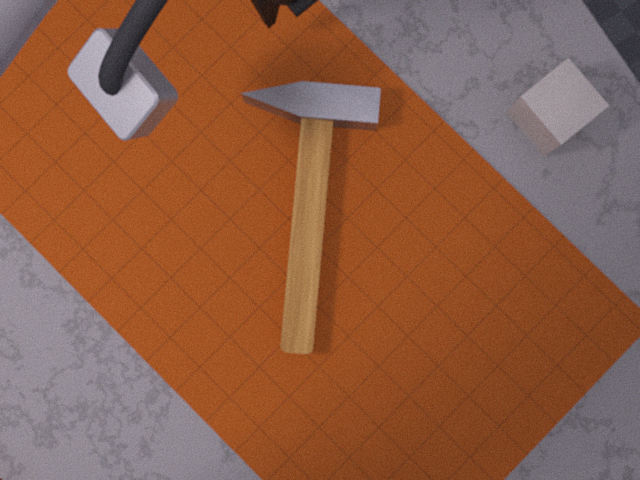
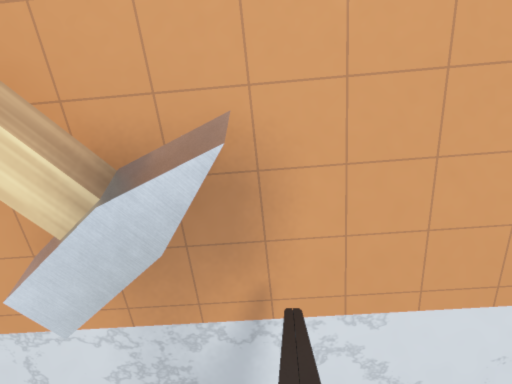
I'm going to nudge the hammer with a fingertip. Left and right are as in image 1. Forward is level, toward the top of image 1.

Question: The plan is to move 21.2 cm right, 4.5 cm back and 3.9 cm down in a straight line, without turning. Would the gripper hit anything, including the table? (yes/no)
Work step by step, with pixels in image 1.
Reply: Path of the gripper's tip: [270, 24] to [540, 96]
Height above the table: 4.8 cm to 0.9 cm
After 20.4 cm, a finger hits the cube at [530, 89].
Answer: yes
